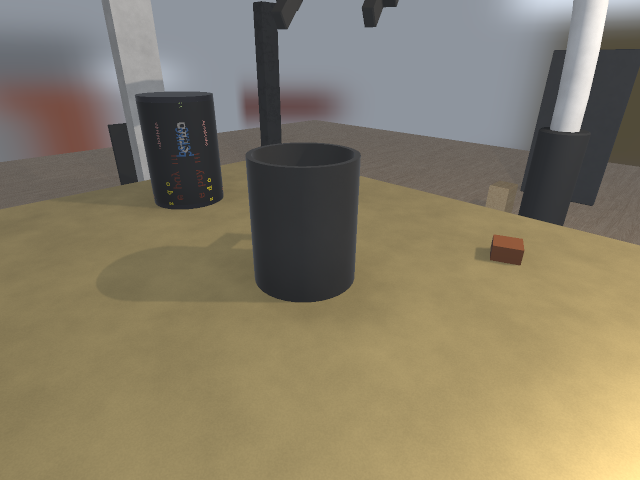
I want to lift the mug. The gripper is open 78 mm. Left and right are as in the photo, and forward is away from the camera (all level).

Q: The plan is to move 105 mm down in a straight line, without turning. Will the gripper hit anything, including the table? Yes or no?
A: No
